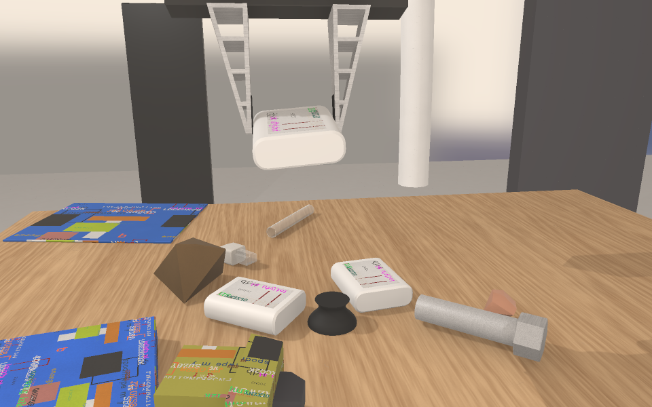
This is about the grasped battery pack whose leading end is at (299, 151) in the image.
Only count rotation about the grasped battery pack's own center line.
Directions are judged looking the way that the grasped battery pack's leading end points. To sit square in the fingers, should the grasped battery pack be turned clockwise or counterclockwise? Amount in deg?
Counterclockwise, 5°
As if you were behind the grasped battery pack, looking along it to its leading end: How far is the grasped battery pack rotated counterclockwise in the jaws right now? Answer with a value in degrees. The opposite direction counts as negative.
-5
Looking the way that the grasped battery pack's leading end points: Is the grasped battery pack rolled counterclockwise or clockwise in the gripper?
Clockwise
